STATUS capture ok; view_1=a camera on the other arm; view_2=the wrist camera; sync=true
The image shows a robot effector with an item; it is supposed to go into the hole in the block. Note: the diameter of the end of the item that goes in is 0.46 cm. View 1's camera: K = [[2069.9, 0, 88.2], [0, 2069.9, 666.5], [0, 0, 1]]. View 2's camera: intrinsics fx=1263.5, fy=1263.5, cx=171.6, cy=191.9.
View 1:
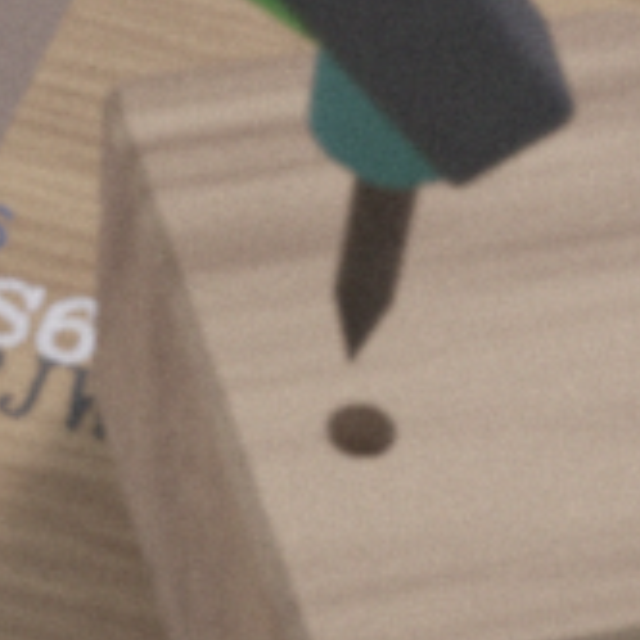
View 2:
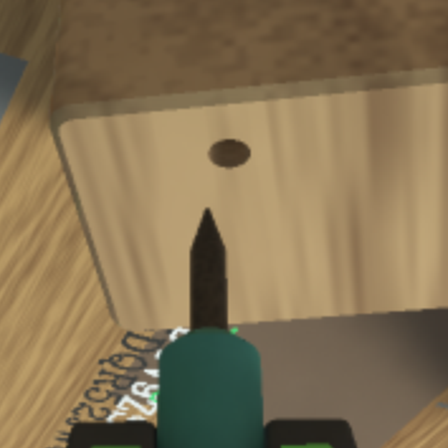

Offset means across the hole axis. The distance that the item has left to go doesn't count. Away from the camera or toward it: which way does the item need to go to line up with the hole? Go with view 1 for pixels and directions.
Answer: away

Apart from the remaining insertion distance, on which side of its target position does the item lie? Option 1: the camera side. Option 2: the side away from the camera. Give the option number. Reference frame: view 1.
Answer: 1

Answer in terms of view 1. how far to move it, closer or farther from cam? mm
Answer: farther, 3.9 mm

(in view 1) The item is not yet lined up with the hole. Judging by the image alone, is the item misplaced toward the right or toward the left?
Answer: Toward the left
